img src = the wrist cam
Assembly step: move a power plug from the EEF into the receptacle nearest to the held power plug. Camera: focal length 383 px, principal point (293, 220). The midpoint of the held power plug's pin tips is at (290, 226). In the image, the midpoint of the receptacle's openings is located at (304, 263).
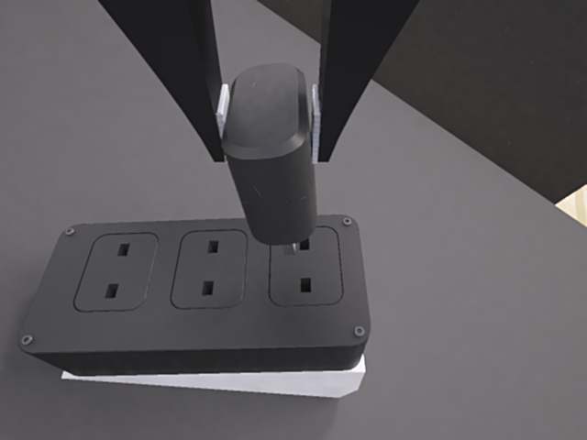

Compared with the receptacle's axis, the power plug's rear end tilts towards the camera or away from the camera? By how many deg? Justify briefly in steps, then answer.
If it were straight, the power plug would be seen about 34° from end-on
It's seen about 39° from end-on
Its rear end leans 39 - 34 = 5° away from the camera, so its leading end points towards the camera
So: 5° away
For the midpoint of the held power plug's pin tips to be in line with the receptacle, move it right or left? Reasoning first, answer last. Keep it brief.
Leading end at (290, 226), receptacle at (304, 263)
Gap along the axis ≈ 31.0 mm
Pushed straight in, it lands at (294, 263)
Its miss has a component of 10.8 px left
Scale that way ≈ 2.13 px/mm
Offset = 10.8 / 2.13 = 5.1 mm
So: Right
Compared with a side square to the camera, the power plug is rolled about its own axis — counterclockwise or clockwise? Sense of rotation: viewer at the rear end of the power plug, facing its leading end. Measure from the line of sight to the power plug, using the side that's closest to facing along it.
Clockwise
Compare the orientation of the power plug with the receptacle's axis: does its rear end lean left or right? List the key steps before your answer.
Leading end at (290, 226)
50 mm back along its center line: (269, 124)
If it were straight, that would be at (280, 132)
The difference has a component of 10.9 px left
At about 3.32 px/mm, that's 10.9 / 3.32 = 3.3 mm
Its rear end leans asin(3.3 / 50) = 4° that way, so its leading end points right
So: Left
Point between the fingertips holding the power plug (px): (272, 149)
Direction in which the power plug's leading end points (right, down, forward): [0.12, 0.63, 0.76]
